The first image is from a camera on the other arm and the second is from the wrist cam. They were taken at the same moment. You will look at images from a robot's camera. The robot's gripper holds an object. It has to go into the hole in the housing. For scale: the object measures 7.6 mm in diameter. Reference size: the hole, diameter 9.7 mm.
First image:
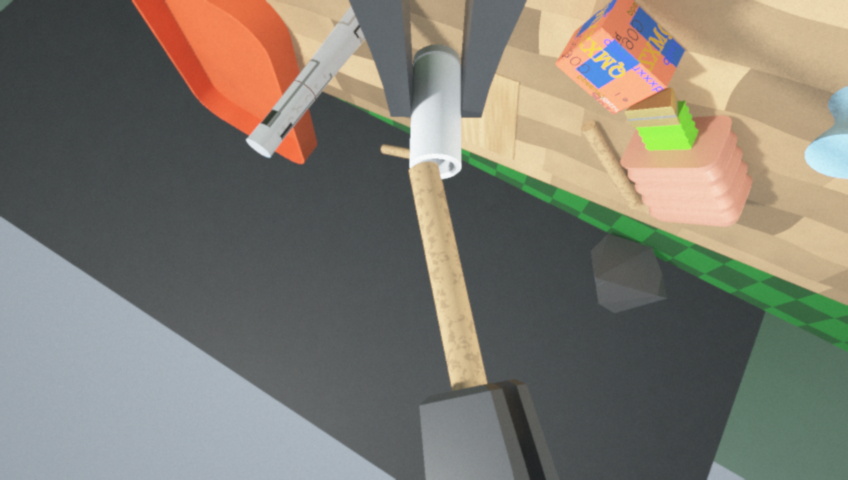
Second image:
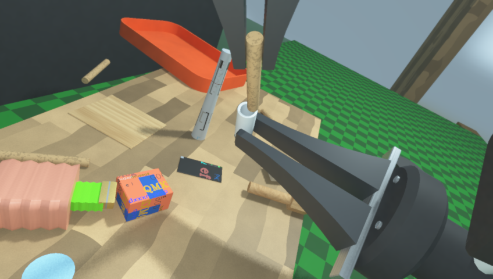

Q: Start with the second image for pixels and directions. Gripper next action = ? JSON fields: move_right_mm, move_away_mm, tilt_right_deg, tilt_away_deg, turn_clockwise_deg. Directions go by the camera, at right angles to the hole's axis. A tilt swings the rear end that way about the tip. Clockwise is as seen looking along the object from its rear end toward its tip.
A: {"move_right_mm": -3.2, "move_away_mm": -1.7, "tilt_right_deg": 5, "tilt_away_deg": 11, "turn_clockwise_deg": 0}

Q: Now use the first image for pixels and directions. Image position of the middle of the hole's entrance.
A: [435, 168]

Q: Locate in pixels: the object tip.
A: [423, 168]

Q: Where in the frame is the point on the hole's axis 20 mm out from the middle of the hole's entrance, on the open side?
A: [434, 241]

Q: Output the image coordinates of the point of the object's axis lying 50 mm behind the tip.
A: [466, 371]

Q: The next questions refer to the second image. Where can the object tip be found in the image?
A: [252, 106]

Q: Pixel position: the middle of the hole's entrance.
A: [247, 109]

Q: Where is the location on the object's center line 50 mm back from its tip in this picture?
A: [254, 59]

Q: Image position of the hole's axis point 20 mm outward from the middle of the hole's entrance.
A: [251, 89]

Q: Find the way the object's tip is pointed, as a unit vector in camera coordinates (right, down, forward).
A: [0.00, 0.36, 0.93]

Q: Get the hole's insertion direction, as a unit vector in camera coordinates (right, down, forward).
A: [-0.11, 0.51, 0.85]

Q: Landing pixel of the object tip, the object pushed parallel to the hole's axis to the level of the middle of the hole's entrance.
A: [252, 108]

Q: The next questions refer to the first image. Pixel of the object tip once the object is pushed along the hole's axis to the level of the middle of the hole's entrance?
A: [424, 164]

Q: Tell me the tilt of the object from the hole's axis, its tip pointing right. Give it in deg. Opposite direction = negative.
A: -11.7

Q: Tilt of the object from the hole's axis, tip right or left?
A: left
